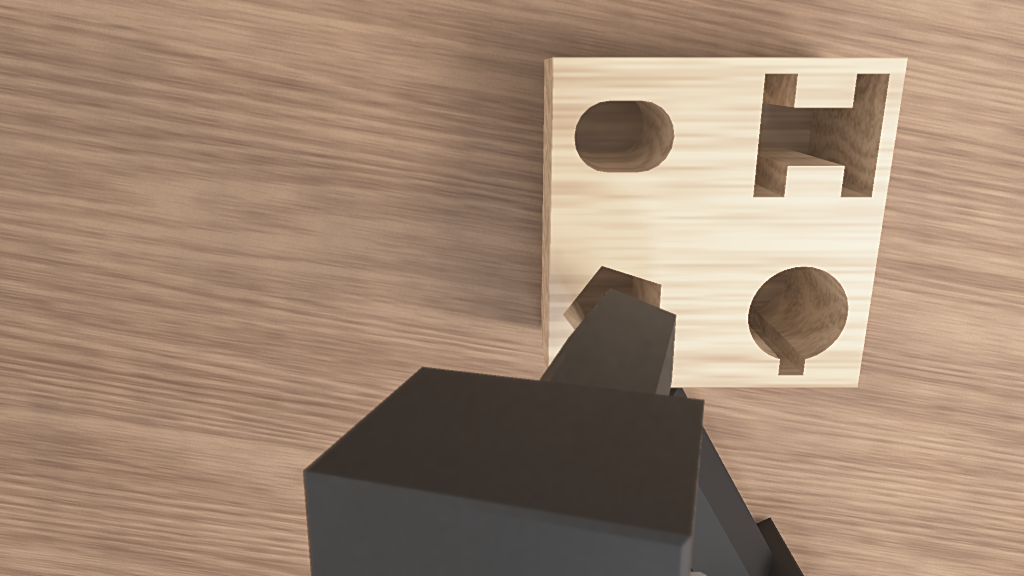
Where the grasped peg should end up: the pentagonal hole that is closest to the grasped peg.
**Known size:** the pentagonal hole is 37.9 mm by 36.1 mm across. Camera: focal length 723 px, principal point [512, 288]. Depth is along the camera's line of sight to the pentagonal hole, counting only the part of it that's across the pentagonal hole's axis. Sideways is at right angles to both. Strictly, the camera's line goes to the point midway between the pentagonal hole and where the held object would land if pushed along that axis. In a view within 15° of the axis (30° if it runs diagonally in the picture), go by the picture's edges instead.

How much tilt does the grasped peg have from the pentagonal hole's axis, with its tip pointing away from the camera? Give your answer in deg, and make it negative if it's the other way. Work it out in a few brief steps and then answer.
Tip at [625, 343]
50 mm back along its center line: [599, 402]
If it were straight, that would be at [653, 411]
The difference has a component of 24.3 px closer to the camera
At about 3.37 px/mm, that's 24.3 / 3.37 = 7.2 mm
Its tail end leans asin(7.2 / 50) = 8° that way, so its tip points farther from the camera
=> +8
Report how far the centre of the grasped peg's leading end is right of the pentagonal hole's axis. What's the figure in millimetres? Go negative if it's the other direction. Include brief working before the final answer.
Tip at [625, 343], pentagonal hole at [616, 314]
Gap along the axis ≈ 30.1 mm
Pushed straight in, it lands at [613, 313]
Its miss has a component of 2.3 px left
Scale that way ≈ 2.7 px/mm
Offset = 2.3 / 2.7 = 0.9 mm
=> -0.9
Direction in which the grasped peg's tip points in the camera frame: [0.29, -0.25, 0.93]
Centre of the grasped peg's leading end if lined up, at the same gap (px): [628, 344]
